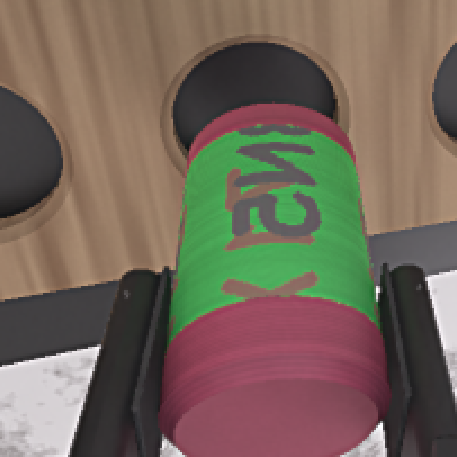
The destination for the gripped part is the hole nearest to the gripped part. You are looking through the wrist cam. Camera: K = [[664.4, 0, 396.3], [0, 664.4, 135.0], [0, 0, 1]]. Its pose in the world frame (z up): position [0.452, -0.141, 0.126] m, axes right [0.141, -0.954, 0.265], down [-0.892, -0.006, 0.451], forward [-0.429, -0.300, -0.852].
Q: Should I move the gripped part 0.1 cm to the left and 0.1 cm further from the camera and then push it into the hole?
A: No. That move goes the wrong way. Swing the gripped part's tail end 7 deg to the right and 14 deg nearer to the camera, pivoting on its leading end. Move the gripped part 0.1 cm to the left and 0.1 cm nearer to the camera. Then push it straight in.

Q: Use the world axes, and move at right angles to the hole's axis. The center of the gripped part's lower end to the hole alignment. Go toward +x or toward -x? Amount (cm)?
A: +x, 0.1 cm

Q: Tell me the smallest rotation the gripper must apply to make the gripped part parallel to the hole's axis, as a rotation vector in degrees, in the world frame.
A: [4, 15, 0]

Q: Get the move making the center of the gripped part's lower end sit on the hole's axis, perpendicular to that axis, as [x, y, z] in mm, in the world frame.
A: [1.1, 1.5, 0.0]

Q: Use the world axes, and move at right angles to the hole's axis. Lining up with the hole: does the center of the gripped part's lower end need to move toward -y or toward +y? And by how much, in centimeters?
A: +y, 0.1 cm

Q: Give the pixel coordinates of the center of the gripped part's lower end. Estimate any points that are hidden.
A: (273, 159)

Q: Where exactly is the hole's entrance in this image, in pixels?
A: (258, 124)

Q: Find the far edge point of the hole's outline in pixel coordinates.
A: (273, 192)

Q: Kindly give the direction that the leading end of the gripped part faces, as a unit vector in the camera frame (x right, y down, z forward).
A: [-0.15, -0.66, 0.73]

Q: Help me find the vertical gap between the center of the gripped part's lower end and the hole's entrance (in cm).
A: 1.2 cm

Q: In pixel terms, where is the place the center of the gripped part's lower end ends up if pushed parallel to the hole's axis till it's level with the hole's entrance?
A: (266, 129)

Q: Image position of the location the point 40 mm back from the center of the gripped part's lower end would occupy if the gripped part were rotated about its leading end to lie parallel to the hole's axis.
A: (306, 310)

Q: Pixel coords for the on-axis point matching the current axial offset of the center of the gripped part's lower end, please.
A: (265, 154)
